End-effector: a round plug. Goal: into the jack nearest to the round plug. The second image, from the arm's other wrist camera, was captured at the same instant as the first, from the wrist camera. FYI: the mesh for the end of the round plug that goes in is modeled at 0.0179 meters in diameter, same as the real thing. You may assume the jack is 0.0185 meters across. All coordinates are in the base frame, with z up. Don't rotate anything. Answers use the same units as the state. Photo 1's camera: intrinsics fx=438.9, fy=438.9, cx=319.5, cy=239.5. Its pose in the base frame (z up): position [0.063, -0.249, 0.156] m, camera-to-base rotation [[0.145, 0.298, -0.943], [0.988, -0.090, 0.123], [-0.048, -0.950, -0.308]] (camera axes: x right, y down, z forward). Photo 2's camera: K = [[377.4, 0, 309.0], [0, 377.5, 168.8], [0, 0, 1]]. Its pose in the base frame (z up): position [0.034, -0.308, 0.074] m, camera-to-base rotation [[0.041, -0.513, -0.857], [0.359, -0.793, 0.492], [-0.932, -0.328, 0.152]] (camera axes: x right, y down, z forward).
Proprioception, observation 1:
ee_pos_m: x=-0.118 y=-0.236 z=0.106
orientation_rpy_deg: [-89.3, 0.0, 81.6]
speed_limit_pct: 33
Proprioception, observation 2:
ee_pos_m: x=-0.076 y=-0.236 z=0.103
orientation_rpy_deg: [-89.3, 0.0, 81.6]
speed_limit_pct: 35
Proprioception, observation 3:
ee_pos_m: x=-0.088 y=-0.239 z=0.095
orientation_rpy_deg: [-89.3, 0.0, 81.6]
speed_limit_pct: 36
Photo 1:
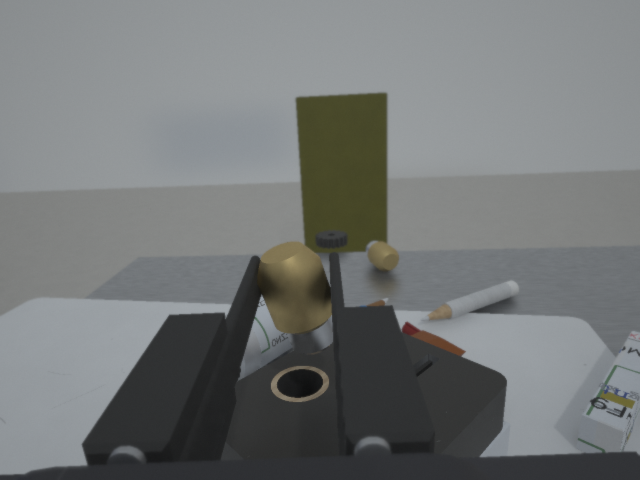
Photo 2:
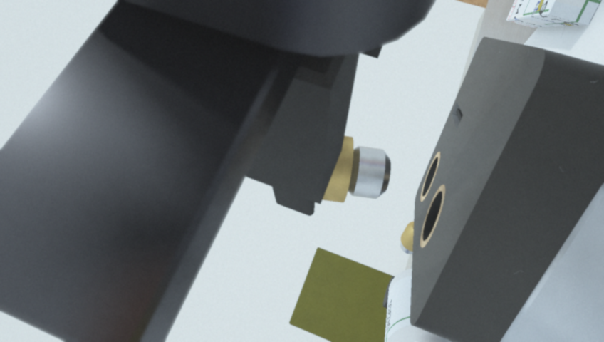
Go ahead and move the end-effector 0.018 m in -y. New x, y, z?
x=-0.088 y=-0.257 z=0.095
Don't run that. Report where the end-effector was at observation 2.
x=-0.076 y=-0.236 z=0.103
